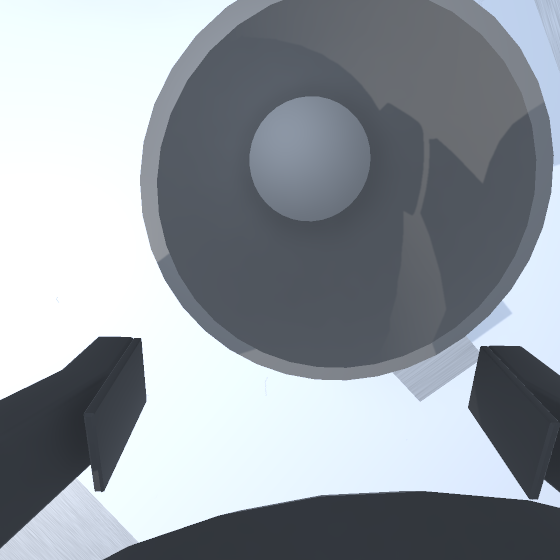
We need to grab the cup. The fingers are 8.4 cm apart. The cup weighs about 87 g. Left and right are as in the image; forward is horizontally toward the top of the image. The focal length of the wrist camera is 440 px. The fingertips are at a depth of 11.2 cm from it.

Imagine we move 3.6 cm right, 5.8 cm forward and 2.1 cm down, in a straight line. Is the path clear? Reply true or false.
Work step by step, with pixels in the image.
Path of the gripper's tip: (309, 373) to (450, 131)
Height above the table: 10.6 cm to 8.5 cm
After 1.9 cm, a finger hits the cup at (170, 285).
Answer: false
